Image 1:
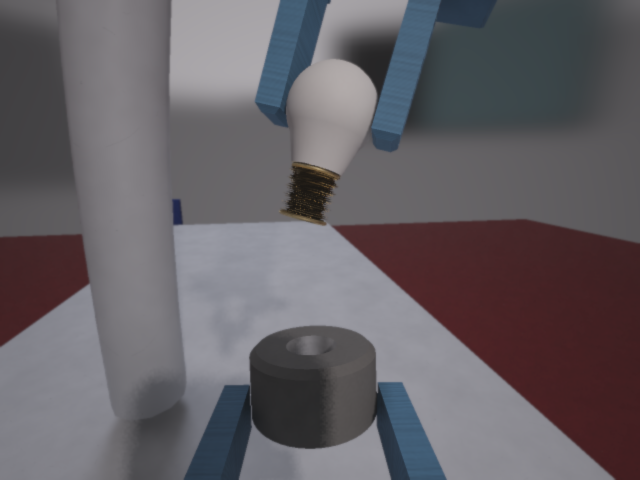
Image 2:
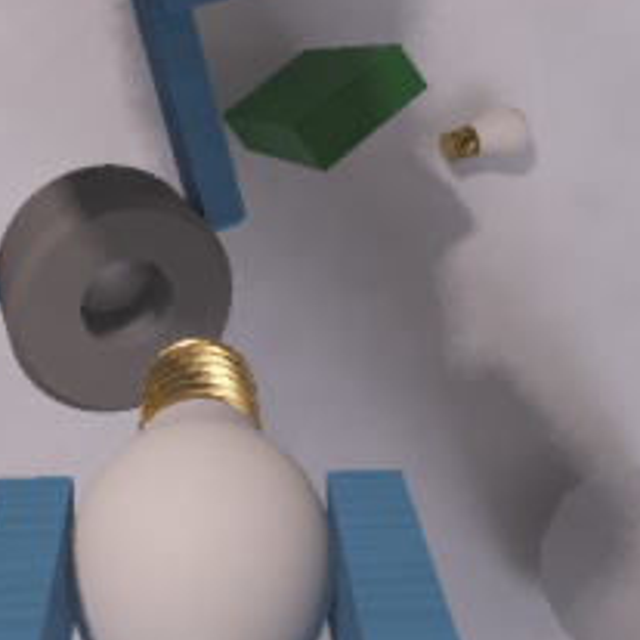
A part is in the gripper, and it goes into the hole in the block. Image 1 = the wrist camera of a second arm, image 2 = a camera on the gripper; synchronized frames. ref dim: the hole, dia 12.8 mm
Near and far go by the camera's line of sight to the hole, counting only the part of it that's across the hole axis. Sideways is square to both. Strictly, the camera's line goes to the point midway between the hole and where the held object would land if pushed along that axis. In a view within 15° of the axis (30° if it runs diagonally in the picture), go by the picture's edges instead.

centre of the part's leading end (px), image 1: [302, 219]
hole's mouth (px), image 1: [311, 344]
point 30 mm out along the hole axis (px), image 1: [307, 225]
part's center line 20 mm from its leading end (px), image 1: [325, 135]
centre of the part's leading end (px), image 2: [199, 387]
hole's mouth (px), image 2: [127, 303]
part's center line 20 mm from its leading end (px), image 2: [200, 515]
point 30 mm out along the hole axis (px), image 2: [195, 419]
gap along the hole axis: 31.4 mm
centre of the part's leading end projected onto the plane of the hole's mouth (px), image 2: [127, 273]
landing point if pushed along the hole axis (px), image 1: [307, 351]
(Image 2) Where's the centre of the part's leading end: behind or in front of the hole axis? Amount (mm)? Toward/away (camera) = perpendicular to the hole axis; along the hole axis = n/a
3.9 mm in front
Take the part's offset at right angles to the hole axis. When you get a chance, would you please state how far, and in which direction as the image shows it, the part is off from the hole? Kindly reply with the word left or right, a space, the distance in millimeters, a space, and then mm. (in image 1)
left 1.1 mm
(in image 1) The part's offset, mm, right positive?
-1.1 mm
